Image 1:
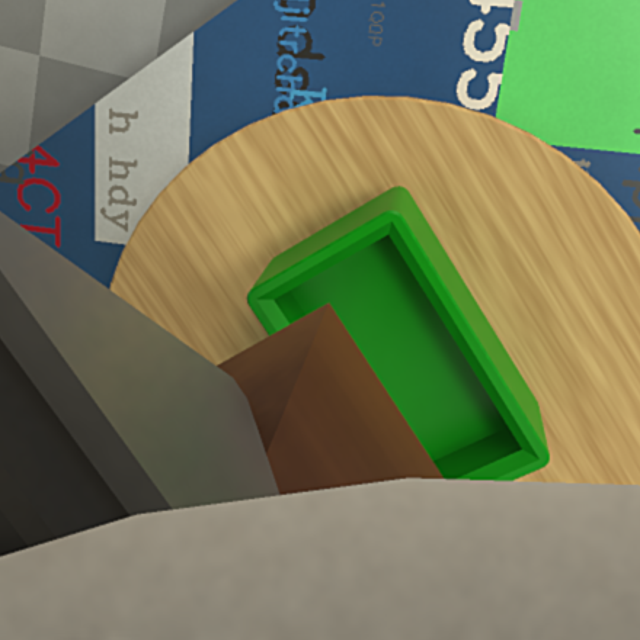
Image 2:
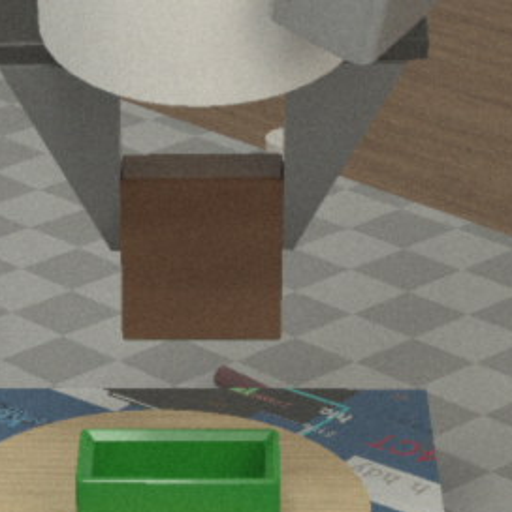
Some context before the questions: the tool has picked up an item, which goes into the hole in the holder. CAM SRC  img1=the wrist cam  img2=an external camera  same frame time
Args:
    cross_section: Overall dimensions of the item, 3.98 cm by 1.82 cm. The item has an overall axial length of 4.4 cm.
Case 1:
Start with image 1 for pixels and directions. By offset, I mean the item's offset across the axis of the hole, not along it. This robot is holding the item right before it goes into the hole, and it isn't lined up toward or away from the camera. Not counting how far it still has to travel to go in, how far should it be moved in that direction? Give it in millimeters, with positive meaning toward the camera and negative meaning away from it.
-4.0 mm
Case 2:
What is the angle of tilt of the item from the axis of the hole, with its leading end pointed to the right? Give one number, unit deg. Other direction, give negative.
0
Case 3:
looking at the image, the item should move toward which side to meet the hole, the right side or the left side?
the right side
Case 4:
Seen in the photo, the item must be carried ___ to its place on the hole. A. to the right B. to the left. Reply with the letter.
A
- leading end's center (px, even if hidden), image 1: (352, 456)
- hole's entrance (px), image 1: (396, 379)
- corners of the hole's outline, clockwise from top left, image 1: (271, 303), (387, 237), (523, 455), (405, 506)
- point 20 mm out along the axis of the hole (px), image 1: (389, 433)
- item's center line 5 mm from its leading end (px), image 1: (348, 475)
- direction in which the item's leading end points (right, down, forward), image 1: [0.21, -0.31, 0.93]
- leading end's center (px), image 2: (201, 326)
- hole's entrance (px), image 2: (178, 453)
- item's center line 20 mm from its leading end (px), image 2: (201, 254)
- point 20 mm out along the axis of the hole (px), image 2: (178, 384)
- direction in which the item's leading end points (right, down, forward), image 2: [0.04, 0.88, 0.48]
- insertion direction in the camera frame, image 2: [0.04, 0.88, 0.48]
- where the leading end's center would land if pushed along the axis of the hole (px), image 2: (201, 452)
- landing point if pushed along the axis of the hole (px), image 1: (375, 353)
